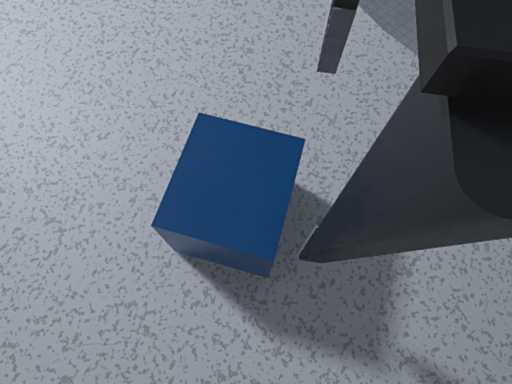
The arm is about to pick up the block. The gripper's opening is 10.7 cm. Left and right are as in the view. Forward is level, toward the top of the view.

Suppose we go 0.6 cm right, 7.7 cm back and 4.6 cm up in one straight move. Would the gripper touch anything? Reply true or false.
false
